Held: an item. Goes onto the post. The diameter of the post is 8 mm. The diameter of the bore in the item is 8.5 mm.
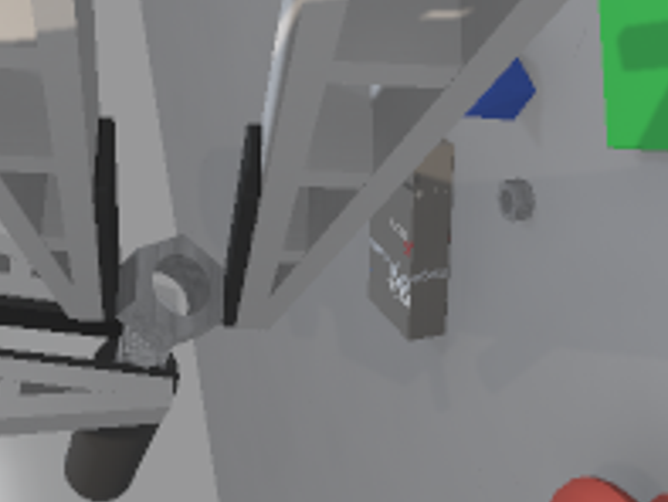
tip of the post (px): [154, 320]
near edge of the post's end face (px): [146, 343]
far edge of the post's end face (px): [163, 297]
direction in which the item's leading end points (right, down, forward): [-0.39, 0.32, 0.86]
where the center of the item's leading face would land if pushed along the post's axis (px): [148, 330]
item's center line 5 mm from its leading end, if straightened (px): [164, 287]

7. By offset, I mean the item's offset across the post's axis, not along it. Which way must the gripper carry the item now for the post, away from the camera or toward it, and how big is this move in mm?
Away from the camera, 2 mm.

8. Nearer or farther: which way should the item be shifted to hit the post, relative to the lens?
Farther

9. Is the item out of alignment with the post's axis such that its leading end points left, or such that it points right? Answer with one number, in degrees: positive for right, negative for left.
-16

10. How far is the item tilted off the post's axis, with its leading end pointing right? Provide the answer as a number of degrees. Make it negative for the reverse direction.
-16
